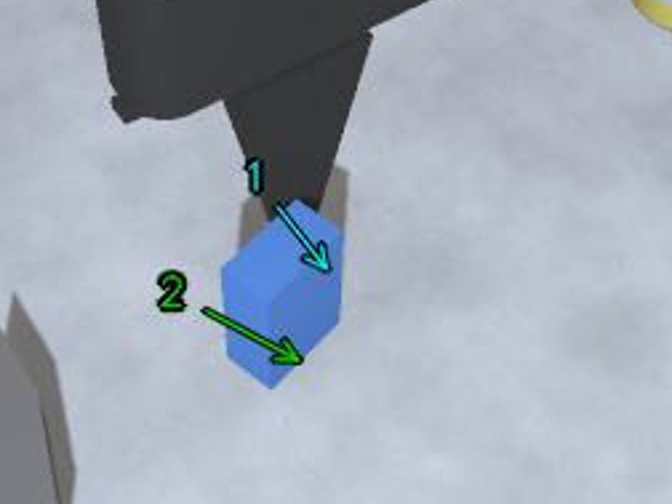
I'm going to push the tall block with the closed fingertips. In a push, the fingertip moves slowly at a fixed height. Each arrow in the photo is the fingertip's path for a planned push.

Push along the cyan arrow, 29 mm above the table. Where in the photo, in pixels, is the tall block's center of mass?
(283, 296)

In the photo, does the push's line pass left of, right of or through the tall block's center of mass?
Right of it

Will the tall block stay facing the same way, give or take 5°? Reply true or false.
false
